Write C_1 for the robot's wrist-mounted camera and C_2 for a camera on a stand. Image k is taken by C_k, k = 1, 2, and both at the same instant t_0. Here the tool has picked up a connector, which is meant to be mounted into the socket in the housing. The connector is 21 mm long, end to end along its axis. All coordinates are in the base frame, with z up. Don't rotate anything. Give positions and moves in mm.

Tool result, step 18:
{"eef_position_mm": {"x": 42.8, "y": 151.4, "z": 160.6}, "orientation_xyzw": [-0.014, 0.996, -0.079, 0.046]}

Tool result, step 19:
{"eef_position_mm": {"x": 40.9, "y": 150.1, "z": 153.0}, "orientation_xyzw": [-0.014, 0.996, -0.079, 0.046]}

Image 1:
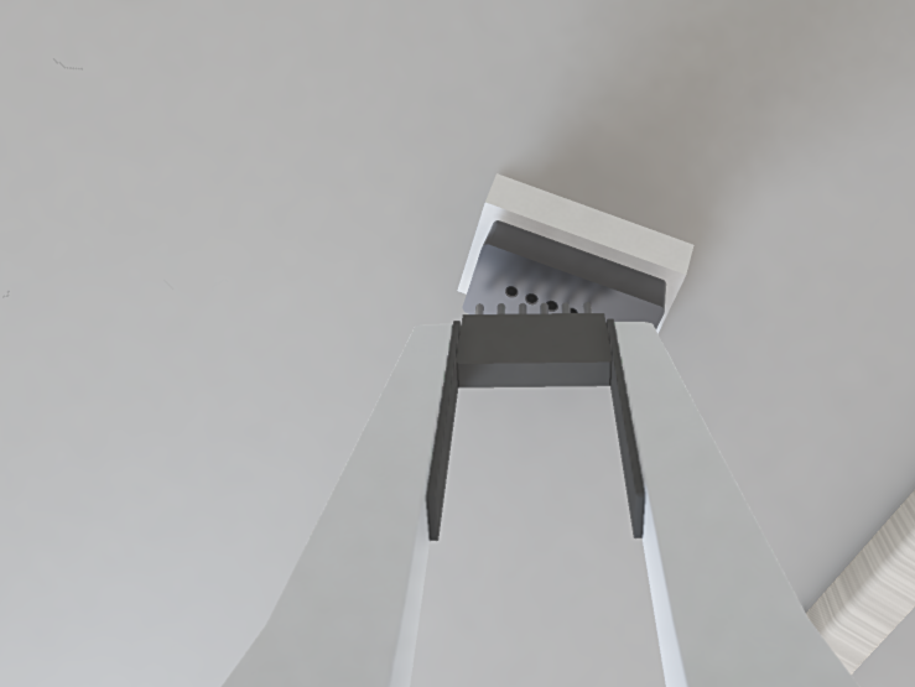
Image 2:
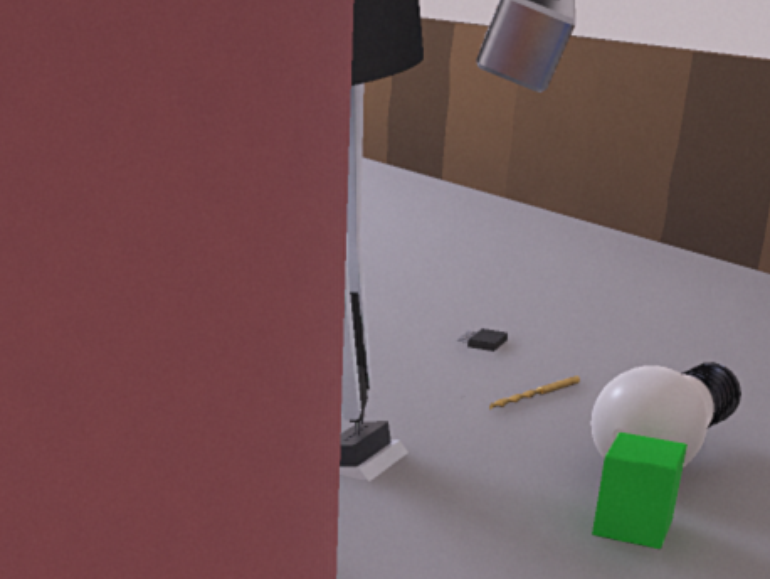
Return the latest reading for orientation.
[-0.014, 0.996, -0.079, 0.046]
